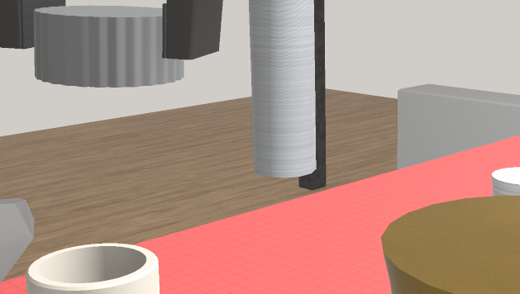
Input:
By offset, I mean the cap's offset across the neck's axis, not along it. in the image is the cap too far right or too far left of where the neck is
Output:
too far right
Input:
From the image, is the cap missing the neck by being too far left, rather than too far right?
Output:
No
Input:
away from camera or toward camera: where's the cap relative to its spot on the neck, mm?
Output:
away from camera, 23.4 mm
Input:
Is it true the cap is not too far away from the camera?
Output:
No
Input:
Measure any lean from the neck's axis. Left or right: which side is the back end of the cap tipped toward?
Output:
Right
